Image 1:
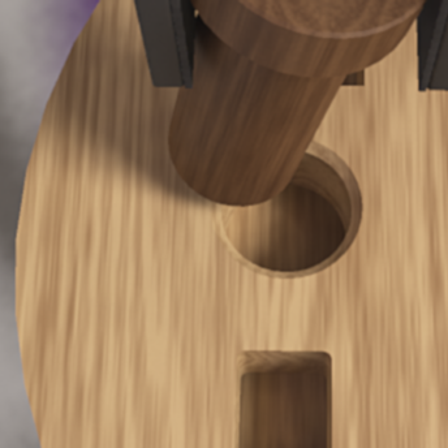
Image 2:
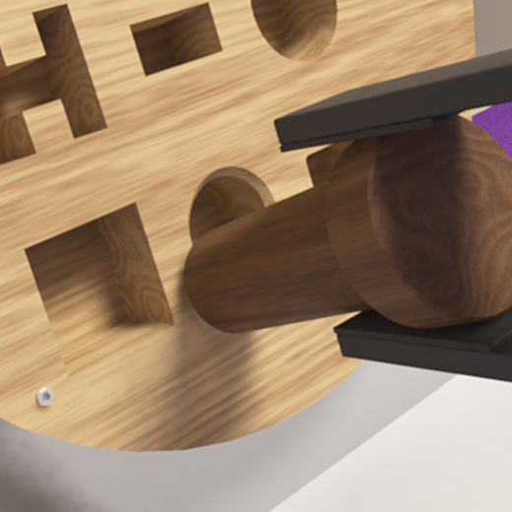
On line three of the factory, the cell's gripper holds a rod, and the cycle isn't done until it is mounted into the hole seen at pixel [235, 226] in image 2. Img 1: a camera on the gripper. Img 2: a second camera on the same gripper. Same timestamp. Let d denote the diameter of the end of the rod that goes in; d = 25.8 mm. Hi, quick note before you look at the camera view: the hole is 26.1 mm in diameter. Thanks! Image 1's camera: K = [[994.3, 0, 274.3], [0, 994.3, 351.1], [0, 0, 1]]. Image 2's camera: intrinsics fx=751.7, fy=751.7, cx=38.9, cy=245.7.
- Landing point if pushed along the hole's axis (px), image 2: (217, 281)
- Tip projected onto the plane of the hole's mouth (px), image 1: (233, 156)
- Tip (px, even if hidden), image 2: (227, 281)
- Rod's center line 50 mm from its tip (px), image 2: (383, 234)

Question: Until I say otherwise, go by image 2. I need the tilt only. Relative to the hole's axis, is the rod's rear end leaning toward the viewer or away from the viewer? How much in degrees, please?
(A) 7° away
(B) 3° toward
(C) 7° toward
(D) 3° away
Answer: C

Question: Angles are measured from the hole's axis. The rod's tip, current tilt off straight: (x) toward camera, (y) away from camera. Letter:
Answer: y

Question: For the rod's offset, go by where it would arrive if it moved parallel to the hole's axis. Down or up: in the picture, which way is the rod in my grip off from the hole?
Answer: down
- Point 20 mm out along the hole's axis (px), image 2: (296, 221)
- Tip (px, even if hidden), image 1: (232, 148)

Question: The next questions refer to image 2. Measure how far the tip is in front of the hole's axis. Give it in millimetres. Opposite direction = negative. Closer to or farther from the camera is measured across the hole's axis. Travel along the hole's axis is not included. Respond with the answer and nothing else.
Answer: 6
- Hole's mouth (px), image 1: (286, 206)
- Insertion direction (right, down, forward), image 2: [-0.46, 0.03, 0.89]
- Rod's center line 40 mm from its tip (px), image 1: (277, 31)

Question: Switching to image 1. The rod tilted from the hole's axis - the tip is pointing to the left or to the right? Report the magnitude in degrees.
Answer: Left, 13°

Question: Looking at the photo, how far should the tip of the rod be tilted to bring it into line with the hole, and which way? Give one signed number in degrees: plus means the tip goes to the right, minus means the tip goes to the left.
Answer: 13°

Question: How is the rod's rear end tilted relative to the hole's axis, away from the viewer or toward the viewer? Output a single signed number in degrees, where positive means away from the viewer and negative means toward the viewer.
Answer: 2

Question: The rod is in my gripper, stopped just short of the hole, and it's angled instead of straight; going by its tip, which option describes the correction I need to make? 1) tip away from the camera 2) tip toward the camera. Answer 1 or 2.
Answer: 1
